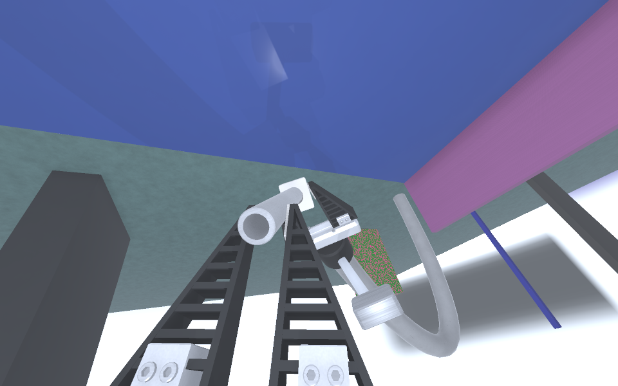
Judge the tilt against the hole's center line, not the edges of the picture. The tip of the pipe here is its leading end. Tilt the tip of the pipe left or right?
Left
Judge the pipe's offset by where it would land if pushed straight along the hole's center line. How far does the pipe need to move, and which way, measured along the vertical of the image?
1.9 mm toward the bottom
